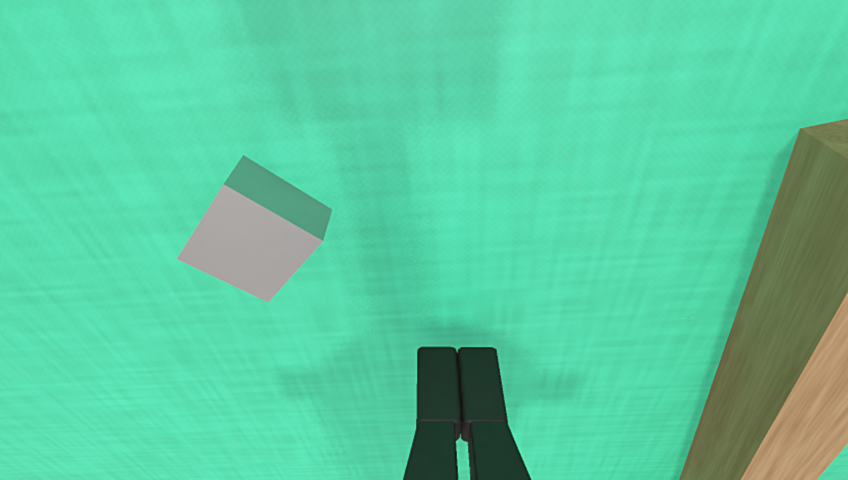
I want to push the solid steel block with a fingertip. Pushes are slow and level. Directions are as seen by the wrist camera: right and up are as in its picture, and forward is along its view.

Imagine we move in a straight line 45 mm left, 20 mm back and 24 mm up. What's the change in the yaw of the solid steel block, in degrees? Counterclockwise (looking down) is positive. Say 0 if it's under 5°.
-41
